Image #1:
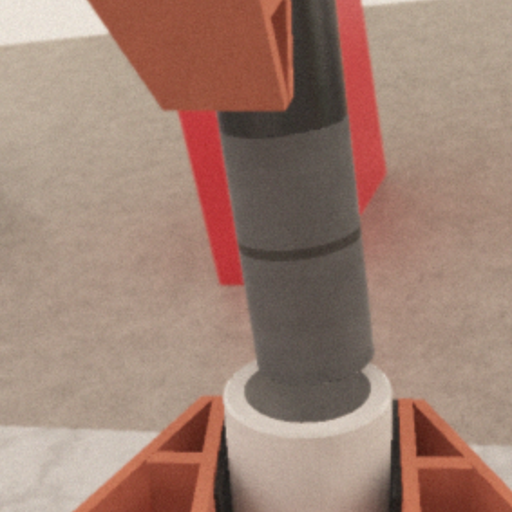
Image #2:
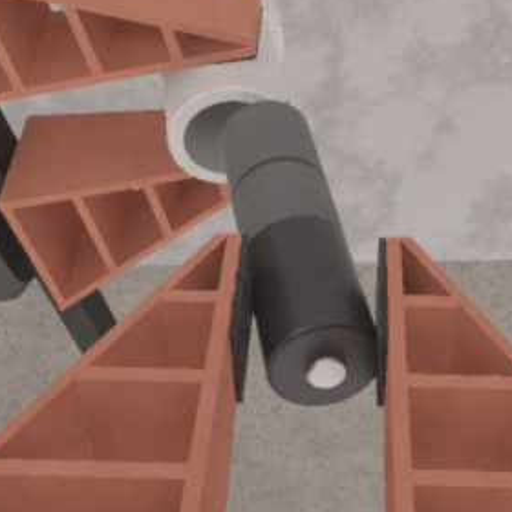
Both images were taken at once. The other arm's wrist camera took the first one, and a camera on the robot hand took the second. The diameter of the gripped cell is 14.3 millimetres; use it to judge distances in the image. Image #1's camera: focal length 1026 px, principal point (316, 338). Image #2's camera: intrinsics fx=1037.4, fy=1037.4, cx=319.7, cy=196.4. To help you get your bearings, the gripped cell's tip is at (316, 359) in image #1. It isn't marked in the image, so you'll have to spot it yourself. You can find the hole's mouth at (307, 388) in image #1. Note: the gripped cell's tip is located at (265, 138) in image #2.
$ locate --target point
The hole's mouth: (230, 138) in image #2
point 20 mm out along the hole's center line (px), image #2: (242, 227)
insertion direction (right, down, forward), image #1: [0.02, 0.88, 0.48]
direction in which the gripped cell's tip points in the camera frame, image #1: [0.12, 0.90, 0.42]
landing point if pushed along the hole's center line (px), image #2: (264, 134)
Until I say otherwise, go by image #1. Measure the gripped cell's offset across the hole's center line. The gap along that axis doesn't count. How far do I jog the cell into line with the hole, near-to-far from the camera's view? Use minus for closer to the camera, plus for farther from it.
-5.2 mm
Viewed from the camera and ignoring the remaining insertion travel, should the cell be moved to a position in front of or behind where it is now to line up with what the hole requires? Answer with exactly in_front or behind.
in_front
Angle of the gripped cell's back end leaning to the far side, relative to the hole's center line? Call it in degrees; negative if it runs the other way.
4
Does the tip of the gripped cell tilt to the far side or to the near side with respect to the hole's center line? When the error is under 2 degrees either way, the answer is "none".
near side
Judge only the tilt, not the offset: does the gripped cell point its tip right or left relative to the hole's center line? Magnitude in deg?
right, 5 degrees
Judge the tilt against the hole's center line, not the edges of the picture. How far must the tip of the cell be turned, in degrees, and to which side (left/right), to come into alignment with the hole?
5 degrees, left
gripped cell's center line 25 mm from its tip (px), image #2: (291, 236)
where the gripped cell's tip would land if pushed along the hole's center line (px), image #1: (316, 365)
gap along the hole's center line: 0.9 mm
